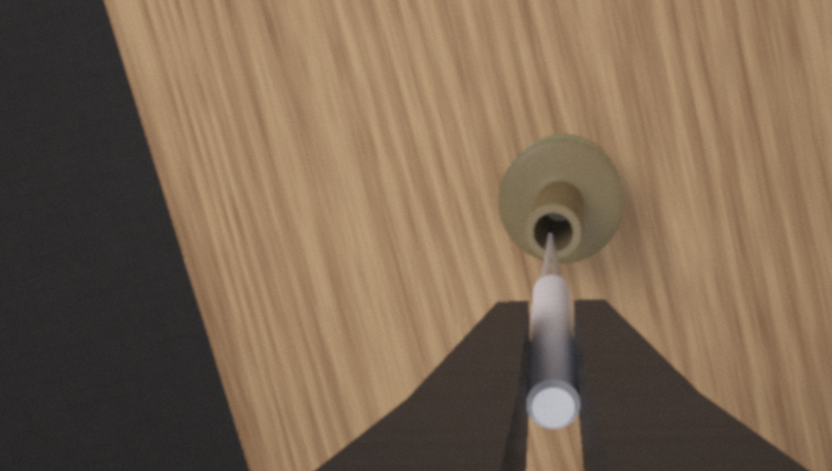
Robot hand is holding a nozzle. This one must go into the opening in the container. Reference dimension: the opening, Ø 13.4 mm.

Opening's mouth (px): (553, 232)
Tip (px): (550, 235)
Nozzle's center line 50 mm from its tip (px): (551, 290)
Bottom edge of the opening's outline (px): (553, 251)
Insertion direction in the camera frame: [0.07, -0.13, 0.99]
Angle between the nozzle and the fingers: 4 degrees
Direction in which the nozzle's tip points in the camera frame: [0.01, -0.18, 0.98]
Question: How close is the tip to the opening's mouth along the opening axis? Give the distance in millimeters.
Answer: Can't tell exactly when looking along the axis: probably 1 to 24 mm. A look from the side would settle it.
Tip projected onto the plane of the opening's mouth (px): (551, 230)
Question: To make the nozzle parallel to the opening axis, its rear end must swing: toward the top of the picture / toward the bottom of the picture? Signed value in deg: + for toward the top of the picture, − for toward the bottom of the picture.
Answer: 3
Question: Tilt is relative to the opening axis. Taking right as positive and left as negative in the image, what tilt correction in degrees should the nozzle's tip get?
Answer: 4°
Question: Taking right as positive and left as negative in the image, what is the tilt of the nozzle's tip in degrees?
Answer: -4°
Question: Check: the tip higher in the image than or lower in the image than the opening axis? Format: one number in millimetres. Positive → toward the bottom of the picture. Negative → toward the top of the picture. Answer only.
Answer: -1
